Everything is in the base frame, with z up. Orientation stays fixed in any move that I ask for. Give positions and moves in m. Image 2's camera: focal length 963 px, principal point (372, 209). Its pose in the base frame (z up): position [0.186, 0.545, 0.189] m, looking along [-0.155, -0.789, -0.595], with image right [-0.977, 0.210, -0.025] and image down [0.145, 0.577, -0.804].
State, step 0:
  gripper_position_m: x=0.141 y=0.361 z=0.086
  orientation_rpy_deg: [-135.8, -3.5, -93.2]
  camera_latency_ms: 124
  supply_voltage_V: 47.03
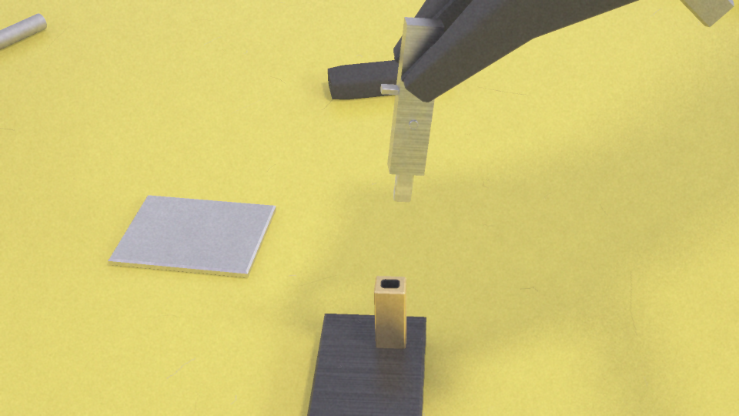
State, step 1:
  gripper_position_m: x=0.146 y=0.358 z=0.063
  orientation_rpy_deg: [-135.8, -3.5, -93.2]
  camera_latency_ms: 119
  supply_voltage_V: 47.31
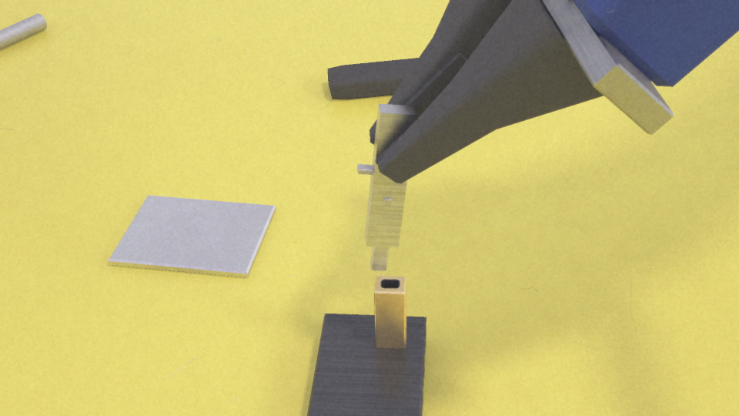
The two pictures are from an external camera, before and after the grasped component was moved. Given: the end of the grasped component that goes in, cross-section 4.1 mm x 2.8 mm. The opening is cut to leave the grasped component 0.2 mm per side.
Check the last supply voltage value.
47.31 V

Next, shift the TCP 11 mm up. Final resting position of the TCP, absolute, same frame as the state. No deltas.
x=0.146 y=0.358 z=0.074
